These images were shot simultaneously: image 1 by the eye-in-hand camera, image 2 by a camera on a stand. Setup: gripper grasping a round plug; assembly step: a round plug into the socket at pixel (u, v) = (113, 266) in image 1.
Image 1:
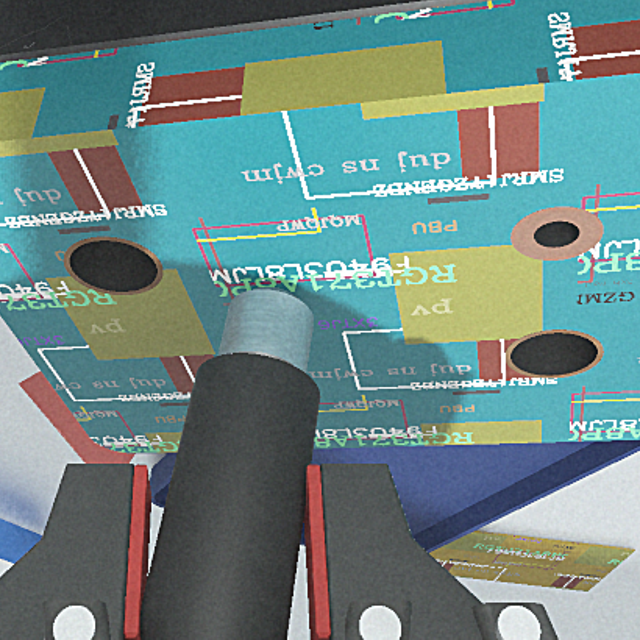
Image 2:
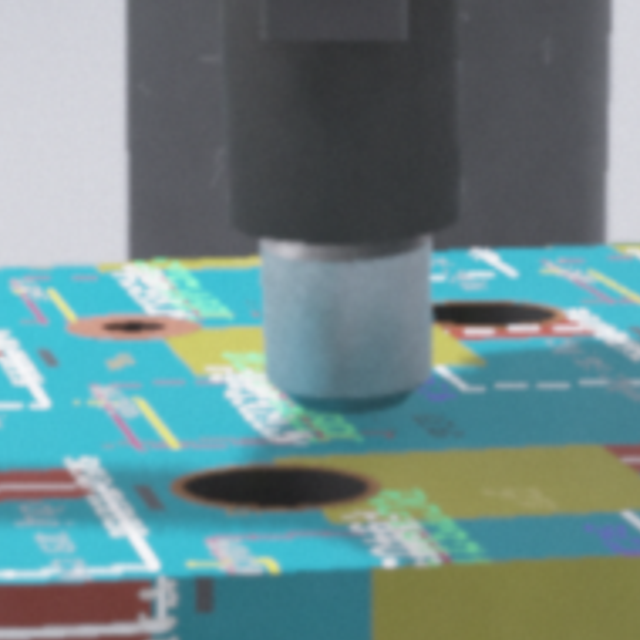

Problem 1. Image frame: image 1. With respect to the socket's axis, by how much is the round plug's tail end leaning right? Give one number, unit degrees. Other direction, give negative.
-6

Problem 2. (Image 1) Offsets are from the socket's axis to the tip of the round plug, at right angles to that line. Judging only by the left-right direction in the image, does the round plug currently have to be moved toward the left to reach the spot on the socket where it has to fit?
Yes

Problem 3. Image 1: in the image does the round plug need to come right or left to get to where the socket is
left

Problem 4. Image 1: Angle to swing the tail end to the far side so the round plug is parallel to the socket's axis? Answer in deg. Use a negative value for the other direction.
1

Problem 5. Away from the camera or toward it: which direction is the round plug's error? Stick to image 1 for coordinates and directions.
Away from the camera.
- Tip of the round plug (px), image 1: (273, 304)
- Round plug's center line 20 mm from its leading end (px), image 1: (250, 427)
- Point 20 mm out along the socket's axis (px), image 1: (90, 391)
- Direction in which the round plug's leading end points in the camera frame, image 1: [0.18, -0.73, 0.66]
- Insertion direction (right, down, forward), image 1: [0.08, -0.76, 0.65]
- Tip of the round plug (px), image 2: (349, 396)
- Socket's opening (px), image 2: (276, 487)
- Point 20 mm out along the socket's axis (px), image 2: (276, 197)
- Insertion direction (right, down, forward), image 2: [0.01, 0.97, 0.22]
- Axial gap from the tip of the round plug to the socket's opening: 1.6 mm
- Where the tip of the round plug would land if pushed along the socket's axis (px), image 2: (349, 417)
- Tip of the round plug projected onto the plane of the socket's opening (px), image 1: (273, 295)

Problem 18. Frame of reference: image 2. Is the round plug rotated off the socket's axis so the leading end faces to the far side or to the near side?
Far side

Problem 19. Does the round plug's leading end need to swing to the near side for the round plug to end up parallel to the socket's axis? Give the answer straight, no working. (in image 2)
Yes
